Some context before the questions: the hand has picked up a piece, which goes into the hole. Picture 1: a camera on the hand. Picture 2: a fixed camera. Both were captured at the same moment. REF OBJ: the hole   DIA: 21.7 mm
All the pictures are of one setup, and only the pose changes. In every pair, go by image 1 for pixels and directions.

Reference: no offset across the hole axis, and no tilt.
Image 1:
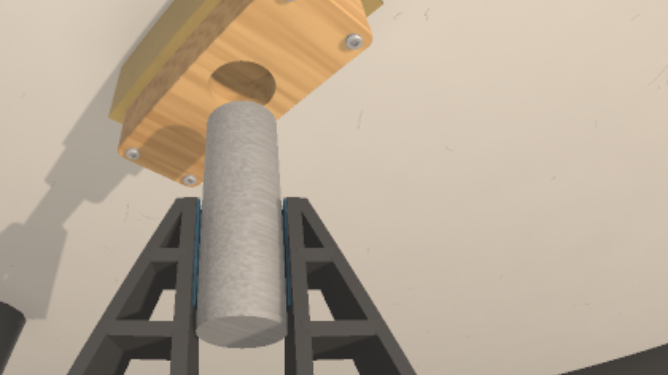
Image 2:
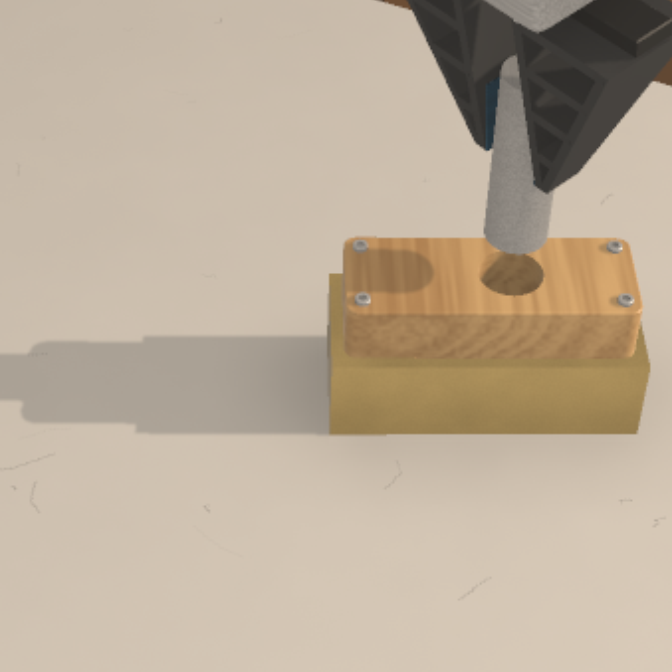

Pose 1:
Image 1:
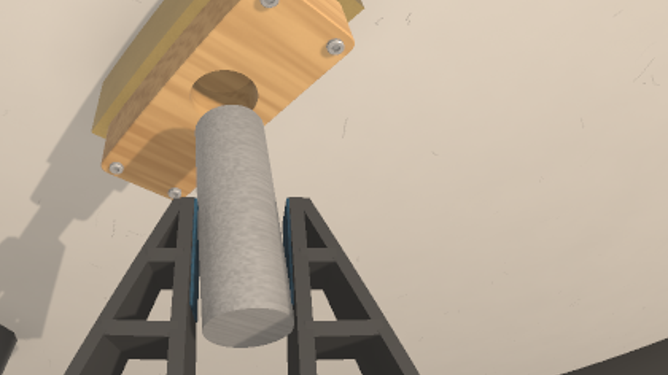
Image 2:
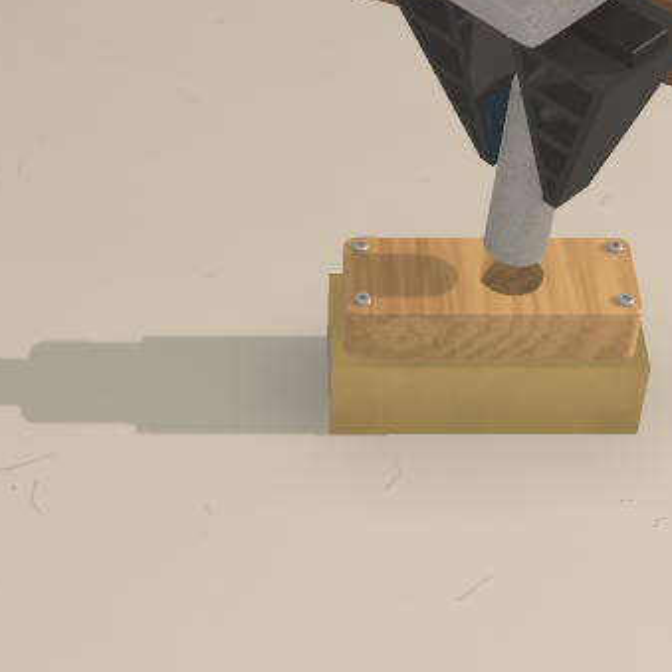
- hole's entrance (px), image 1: (223, 97)
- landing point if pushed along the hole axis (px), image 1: (228, 100)

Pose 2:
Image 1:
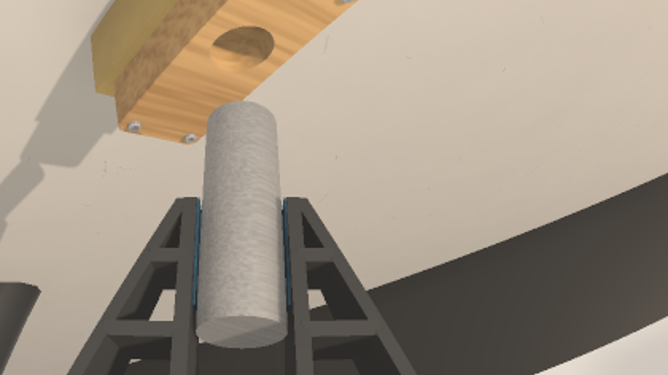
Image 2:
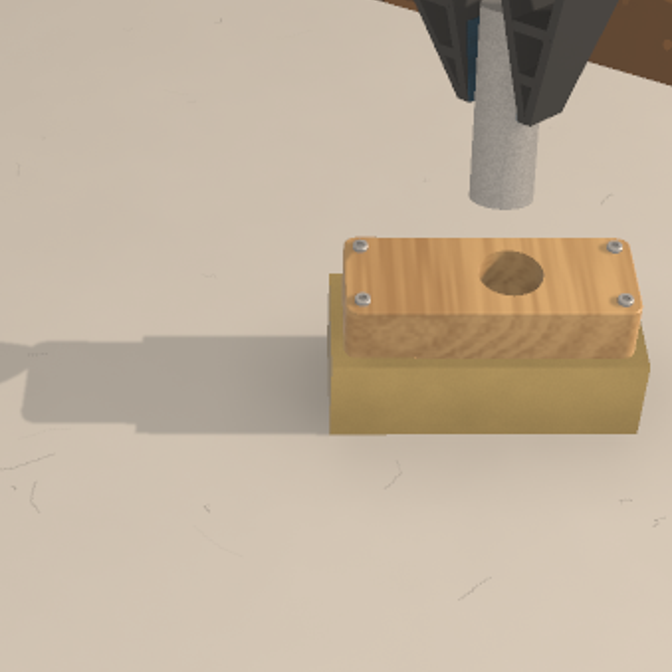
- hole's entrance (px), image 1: (242, 49)
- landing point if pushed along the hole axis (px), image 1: (221, 55)

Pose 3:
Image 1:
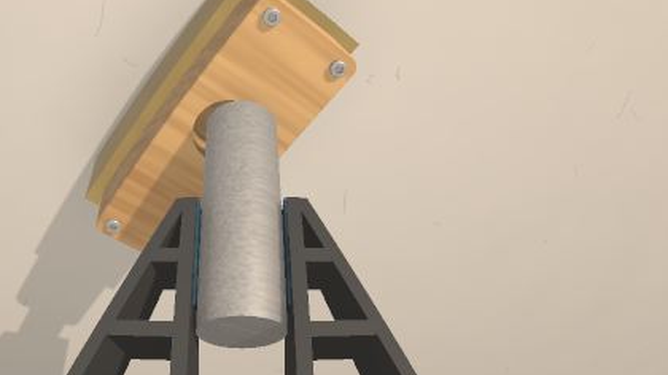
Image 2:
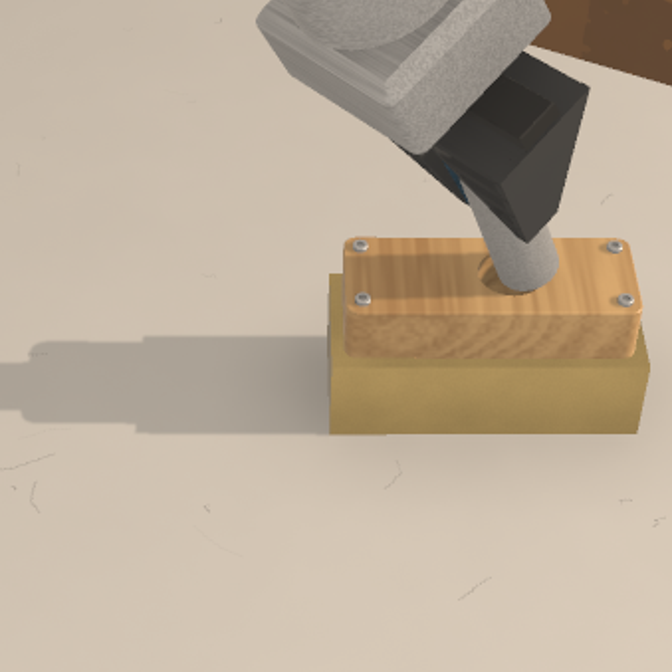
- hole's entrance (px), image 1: (228, 133)
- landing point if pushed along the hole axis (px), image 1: (240, 120)
